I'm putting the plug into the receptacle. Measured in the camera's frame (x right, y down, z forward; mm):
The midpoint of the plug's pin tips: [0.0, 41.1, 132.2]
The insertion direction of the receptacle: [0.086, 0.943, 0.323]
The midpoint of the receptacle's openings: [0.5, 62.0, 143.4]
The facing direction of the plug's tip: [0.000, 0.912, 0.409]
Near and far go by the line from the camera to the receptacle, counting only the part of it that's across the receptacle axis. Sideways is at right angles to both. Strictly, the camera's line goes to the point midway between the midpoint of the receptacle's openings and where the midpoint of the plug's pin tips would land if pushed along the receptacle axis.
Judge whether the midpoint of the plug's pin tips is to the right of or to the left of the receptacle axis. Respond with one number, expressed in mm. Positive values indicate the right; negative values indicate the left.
1.2
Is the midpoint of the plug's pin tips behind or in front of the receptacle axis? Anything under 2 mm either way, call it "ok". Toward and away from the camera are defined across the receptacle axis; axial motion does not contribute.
In front
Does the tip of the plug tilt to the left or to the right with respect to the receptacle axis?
Left
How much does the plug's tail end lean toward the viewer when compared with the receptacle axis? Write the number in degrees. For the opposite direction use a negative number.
6
